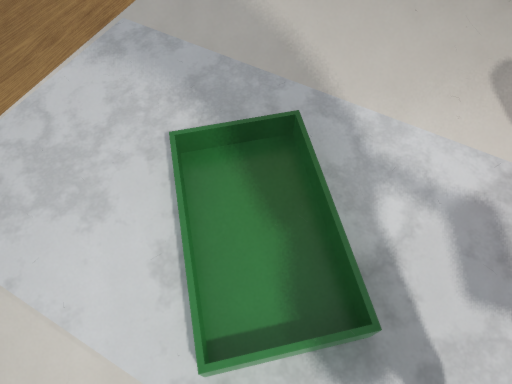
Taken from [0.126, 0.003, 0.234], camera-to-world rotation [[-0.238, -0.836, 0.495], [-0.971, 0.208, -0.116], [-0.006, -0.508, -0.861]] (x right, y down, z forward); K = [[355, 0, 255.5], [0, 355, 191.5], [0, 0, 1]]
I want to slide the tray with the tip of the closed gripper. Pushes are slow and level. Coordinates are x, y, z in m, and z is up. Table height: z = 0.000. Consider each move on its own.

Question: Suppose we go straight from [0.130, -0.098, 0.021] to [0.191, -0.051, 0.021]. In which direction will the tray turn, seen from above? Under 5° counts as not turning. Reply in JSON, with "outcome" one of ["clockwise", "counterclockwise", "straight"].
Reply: {"outcome": "clockwise"}

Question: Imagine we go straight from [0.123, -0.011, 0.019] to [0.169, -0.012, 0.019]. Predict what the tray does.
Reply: It slides along with almost no turn.

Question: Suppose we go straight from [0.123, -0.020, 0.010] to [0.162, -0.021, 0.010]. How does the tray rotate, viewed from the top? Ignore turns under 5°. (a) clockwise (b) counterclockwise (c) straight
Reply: c

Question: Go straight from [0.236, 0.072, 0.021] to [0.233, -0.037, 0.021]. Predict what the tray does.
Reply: It slides, and turns clockwise by about 20° (seen from above).

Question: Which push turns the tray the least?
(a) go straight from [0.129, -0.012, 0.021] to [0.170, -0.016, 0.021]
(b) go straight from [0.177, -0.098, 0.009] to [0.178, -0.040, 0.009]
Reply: (a)

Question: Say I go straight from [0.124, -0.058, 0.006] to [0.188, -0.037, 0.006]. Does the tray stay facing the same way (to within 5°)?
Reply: Yes.

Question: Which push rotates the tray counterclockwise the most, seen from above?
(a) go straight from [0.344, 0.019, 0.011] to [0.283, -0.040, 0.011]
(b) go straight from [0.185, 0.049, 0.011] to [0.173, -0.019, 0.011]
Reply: (b)
